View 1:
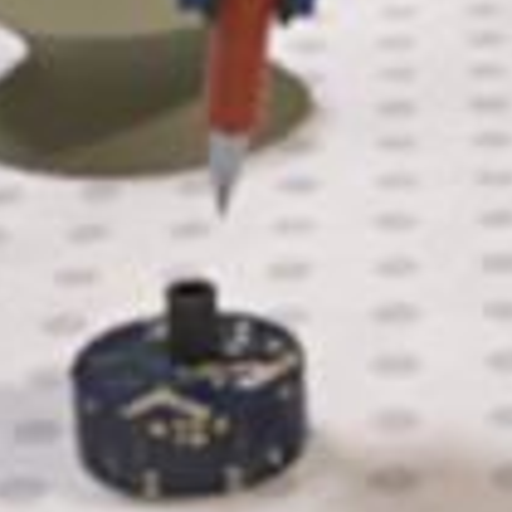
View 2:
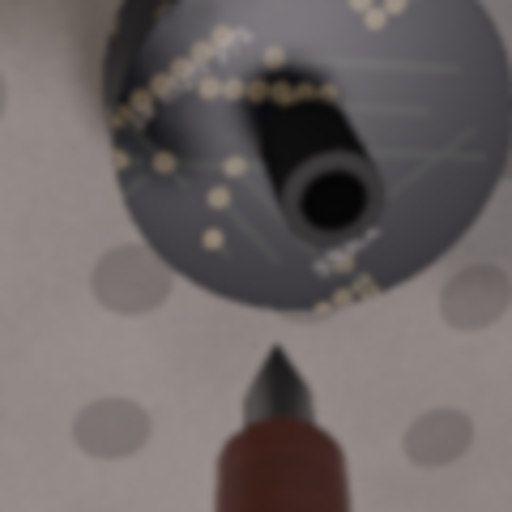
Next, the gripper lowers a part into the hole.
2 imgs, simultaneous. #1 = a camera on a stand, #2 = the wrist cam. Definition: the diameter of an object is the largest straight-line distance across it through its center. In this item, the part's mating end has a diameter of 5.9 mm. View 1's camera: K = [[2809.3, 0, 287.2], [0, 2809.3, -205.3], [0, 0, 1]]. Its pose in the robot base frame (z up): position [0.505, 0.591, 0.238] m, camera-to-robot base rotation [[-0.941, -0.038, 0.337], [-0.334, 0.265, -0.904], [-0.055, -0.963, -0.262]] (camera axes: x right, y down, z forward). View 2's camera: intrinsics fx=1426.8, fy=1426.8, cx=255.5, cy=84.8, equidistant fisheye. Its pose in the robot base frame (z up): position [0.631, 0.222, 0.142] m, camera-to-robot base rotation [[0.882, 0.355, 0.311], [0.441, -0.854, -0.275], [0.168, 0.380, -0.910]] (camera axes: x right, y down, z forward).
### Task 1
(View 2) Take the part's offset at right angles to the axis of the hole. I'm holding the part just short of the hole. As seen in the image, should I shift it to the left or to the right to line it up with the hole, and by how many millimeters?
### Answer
To the right, 9.8 mm
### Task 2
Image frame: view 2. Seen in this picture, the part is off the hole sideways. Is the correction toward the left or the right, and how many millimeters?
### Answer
Toward the right, 9.8 mm
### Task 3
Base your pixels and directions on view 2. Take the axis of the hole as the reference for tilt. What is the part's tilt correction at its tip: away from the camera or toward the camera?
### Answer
The tip needs 5° toward the camera.
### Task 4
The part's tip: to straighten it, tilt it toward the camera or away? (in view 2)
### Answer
Toward, by 5°.
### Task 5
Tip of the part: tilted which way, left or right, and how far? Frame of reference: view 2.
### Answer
8° to the right
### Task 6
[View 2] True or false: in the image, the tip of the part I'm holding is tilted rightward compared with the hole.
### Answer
True
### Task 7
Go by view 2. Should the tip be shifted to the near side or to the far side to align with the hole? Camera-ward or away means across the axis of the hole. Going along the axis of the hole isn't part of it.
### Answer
near side
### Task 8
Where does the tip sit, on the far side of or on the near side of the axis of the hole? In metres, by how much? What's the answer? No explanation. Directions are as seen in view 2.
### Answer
far side, 0.0071 m
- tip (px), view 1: (220, 218)
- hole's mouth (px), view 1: (190, 289)
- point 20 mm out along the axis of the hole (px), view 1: (182, 182)
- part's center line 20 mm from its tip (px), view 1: (232, 113)
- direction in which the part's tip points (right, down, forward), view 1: [-0.11, 0.95, 0.28]
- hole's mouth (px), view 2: (334, 200)
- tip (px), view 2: (276, 347)
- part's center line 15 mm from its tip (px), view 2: (280, 443)
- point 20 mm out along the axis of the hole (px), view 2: (388, 313)
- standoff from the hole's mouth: 0.0083 m
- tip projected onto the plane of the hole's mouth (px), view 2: (260, 300)
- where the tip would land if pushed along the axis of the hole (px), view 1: (223, 261)
